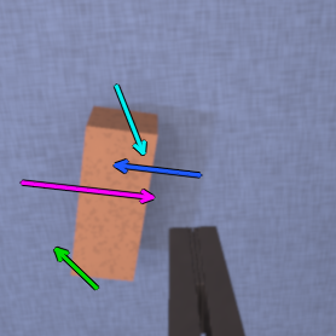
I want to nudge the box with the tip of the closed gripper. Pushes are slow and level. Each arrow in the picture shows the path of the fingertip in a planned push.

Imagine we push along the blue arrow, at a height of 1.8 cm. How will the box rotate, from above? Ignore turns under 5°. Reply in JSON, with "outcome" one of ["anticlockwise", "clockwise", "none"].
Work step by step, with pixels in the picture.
The push goes from (199, 175) to (116, 165).
In the picture, it goes mostly left.
The center of mass is at (113, 195).
The push's line passes above the center of mass.
Pushing left, above the center of mass, turns it counterclockwise.
Answer: {"outcome": "anticlockwise"}
